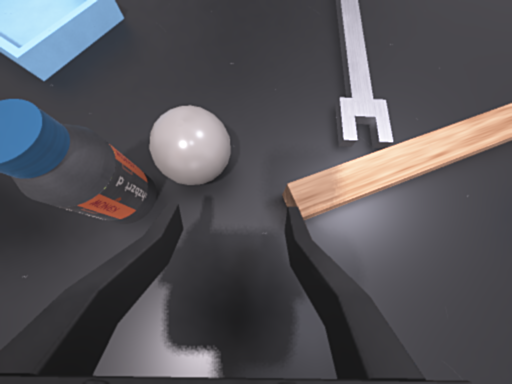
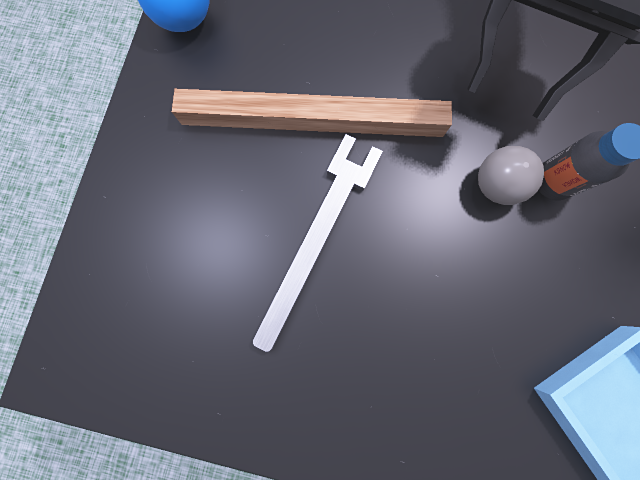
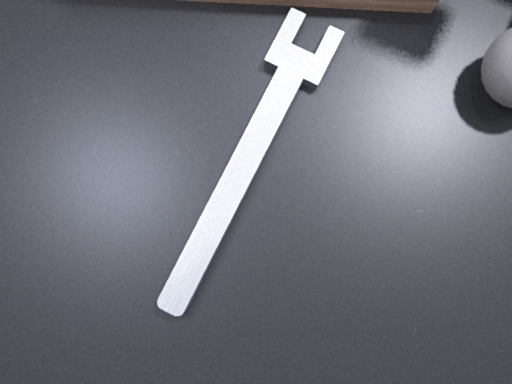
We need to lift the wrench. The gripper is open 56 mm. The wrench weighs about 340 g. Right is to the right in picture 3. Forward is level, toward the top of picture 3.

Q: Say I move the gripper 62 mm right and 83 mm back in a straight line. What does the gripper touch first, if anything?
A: The bottle
